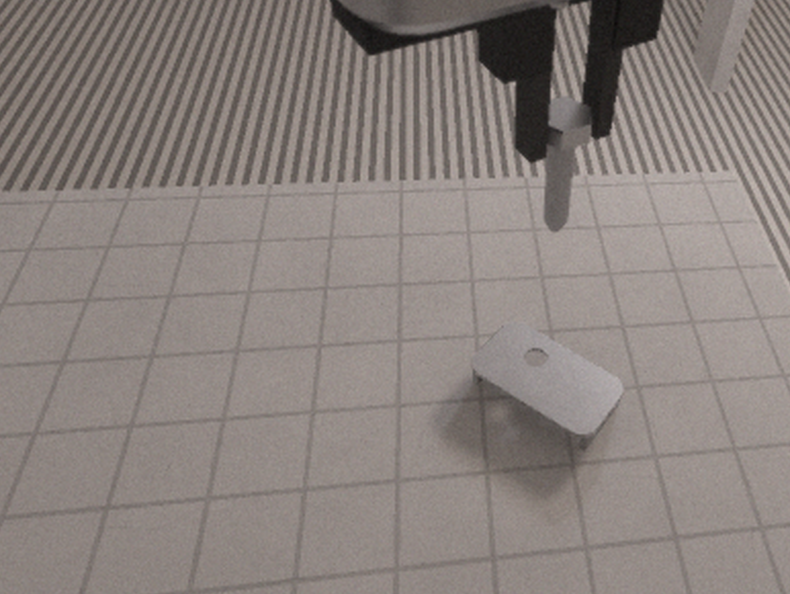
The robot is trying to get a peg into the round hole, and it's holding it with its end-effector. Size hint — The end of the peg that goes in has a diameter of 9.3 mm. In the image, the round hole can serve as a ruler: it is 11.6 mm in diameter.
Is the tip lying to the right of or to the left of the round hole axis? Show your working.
Tip at (554, 229), round hole at (535, 357)
Gap along the axis ≈ 88.8 mm
Pushed straight in, it lands at (543, 367)
Its miss has a component of 7.8 px right
Scale that way ≈ 2.04 px/mm
Offset = 7.8 / 2.04 = 3.8 mm
Final answer: Right
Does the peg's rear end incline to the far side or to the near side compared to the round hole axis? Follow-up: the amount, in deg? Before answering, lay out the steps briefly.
If it were straight, the peg would be seen about 48° from end-on
It's seen about 48° from end-on
Its rear end leans 48 - 48 = 0°
Final answer: 0°
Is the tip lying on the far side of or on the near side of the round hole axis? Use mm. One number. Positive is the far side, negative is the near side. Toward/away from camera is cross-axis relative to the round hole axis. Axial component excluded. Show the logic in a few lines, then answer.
Tip at (554, 229), round hole at (535, 357)
Gap along the axis ≈ 88.8 mm
Pushed straight in, it lands at (543, 367)
Its miss has a component of 9.1 px to the near side
Scale that way ≈ 1.65 px/mm
Offset = 9.1 / 1.65 = 5.5 mm
Final answer: -5.5
